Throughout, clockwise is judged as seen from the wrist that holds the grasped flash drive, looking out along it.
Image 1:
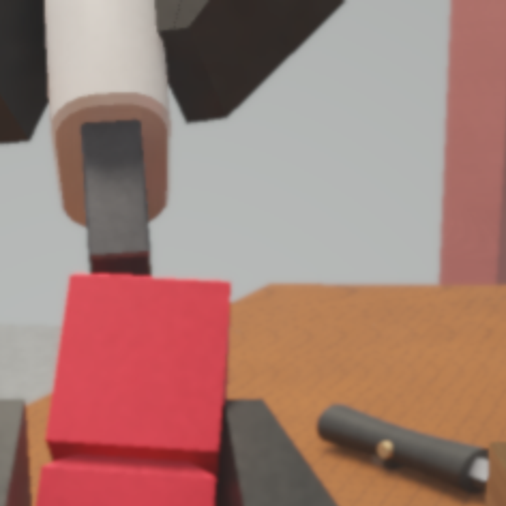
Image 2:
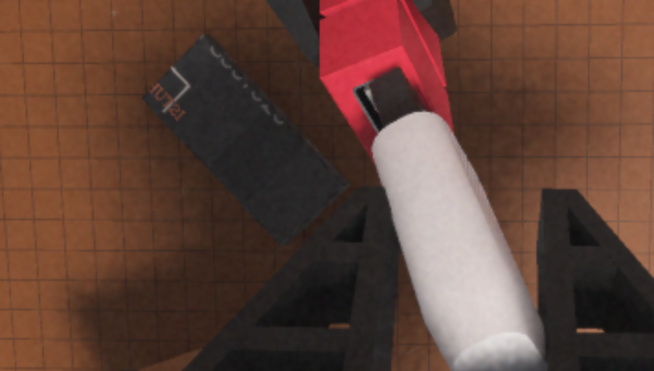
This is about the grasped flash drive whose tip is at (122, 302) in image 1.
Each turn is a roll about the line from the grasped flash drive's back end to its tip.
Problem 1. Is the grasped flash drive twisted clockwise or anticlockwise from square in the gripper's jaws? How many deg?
24° anticlockwise
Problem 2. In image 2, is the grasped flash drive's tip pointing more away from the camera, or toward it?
Away
